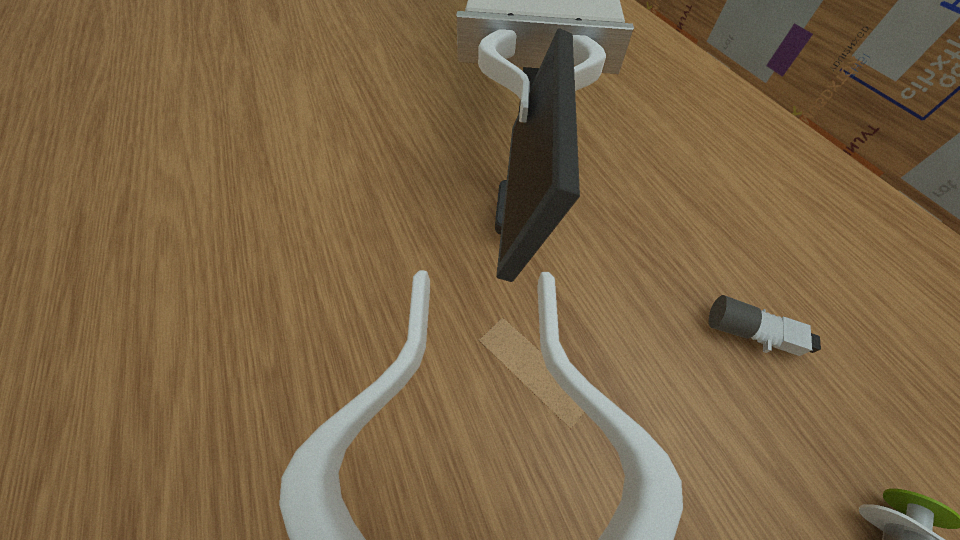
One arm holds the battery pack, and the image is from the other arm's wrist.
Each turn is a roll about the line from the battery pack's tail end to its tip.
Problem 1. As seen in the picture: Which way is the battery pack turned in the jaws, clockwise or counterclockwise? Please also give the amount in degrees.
clockwise, 17°

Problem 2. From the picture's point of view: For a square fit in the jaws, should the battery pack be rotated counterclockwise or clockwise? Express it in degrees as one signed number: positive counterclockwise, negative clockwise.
17
